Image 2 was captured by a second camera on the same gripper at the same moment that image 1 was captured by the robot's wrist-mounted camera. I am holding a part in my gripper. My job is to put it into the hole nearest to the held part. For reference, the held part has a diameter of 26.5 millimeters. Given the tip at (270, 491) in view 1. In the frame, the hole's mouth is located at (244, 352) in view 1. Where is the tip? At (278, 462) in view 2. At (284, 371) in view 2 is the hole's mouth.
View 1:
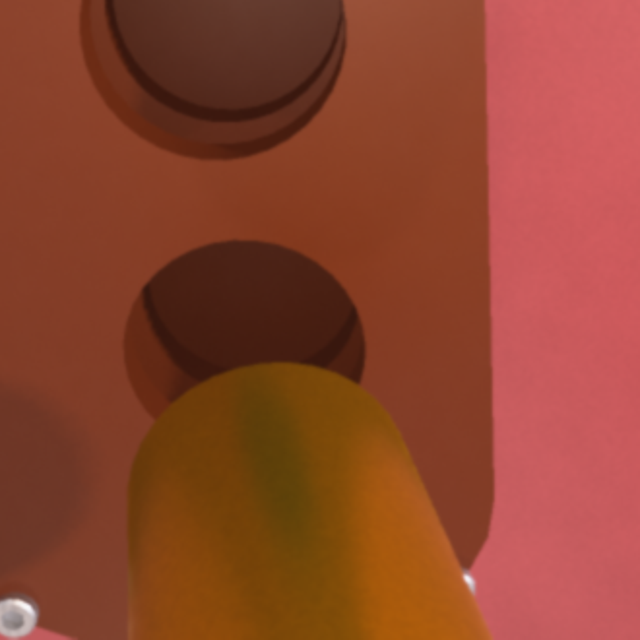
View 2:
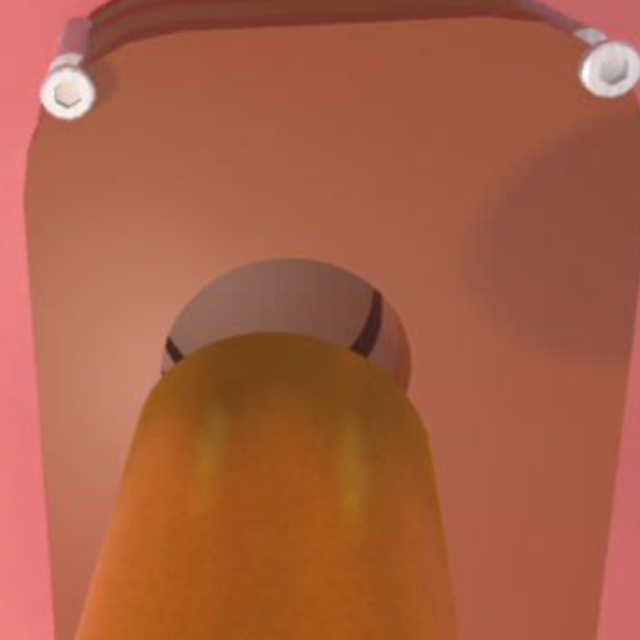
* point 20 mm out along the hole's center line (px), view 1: (233, 448)
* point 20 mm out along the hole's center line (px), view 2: (311, 472)
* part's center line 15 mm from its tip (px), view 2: (271, 567)

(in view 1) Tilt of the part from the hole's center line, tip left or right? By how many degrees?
9 degrees left
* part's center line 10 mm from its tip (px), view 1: (284, 555)
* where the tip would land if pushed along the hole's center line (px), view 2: (253, 347)

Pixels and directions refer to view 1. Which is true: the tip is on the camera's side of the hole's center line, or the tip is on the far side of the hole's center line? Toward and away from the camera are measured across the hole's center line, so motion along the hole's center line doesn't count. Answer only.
far side

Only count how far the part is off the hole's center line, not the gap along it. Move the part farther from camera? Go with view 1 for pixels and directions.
No

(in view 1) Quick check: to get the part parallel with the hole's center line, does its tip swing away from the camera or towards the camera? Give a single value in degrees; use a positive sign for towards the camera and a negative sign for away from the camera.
2

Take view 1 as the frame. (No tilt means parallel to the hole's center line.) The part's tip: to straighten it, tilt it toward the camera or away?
Toward, by 2°.
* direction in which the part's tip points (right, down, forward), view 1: [-0.16, -0.31, 0.94]
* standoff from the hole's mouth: 23.0 mm
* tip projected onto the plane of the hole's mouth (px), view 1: (277, 374)
